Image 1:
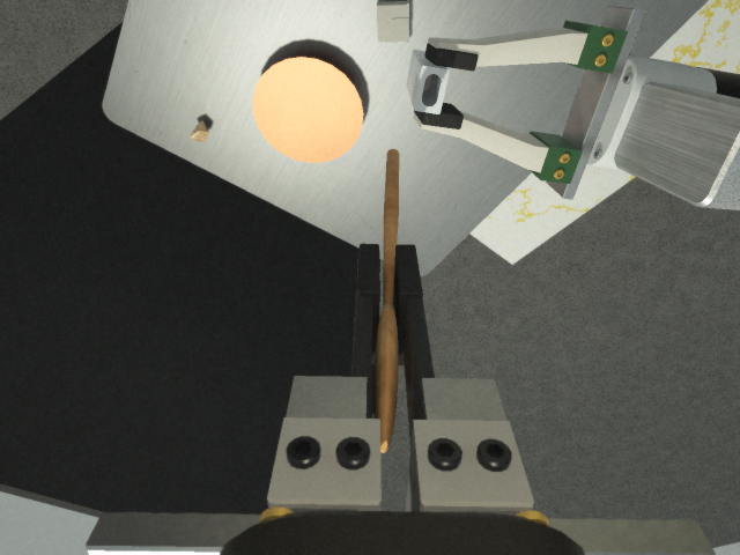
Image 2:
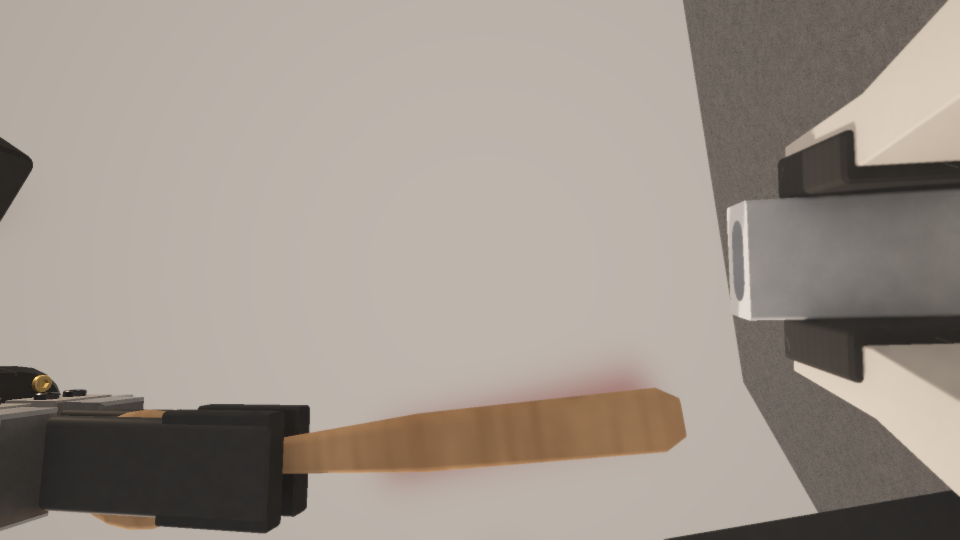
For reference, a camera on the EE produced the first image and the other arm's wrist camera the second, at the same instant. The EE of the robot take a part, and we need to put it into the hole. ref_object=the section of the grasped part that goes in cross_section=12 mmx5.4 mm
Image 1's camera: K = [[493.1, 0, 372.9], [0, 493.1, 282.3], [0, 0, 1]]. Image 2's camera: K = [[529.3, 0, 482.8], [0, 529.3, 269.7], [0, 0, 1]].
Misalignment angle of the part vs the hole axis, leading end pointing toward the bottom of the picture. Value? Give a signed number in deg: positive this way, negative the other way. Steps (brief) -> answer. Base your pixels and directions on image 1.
Leading end at (392, 158)
50 mm back along its center line: (391, 215)
If it were straight, that would be at (397, 200)
The difference has a component of 15.3 px toward the bottom of the picture
At about 2.58 px/mm, that's 15.3 / 2.58 = 5.9 mm
Its back end leans asin(5.9 / 50) = 7° that way, so its leading end points toward the top of the picture
Answer: -7

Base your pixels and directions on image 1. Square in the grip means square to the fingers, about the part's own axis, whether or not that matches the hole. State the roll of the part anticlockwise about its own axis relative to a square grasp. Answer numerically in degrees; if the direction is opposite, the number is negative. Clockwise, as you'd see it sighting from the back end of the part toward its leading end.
0

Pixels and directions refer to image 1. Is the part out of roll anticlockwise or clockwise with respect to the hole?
Anticlockwise

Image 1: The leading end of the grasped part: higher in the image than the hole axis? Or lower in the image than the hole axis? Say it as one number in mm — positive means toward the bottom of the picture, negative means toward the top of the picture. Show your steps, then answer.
Leading end at (392, 158), hole at (431, 90)
Gap along the axis ≈ 7.8 mm
Pushed straight in, it lands at (392, 152)
Its miss has a component of 62.2 px toward the bottom of the picture
Scale that way ≈ 2.3 px/mm
Offset = 62.2 / 2.3 = 27.0 mm
Answer: 27.0

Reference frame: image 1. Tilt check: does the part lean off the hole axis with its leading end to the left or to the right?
Right

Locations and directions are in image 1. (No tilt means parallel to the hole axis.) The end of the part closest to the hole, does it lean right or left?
It leans right.
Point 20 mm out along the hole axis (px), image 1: (436, 100)
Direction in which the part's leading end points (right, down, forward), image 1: [0.04, -0.62, 0.79]
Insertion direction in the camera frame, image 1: [0.00, -0.52, 0.86]
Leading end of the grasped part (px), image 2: (682, 417)
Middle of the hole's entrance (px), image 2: (738, 260)
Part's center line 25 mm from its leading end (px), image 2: (551, 429)
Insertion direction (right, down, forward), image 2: [0.98, -0.04, -0.20]
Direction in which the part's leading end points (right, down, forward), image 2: [0.96, -0.16, -0.22]
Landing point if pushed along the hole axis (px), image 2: (727, 418)
